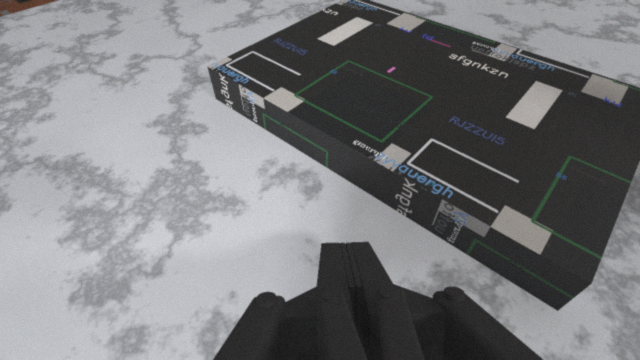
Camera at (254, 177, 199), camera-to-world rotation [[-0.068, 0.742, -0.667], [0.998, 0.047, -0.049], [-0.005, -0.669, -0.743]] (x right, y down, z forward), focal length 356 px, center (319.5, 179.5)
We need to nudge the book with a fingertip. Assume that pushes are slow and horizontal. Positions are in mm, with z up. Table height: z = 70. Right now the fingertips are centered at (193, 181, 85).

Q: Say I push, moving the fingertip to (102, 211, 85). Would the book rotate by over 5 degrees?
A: No

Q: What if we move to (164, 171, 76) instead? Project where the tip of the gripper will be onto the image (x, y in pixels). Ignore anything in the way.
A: (320, 217)

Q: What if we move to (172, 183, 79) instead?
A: (349, 229)
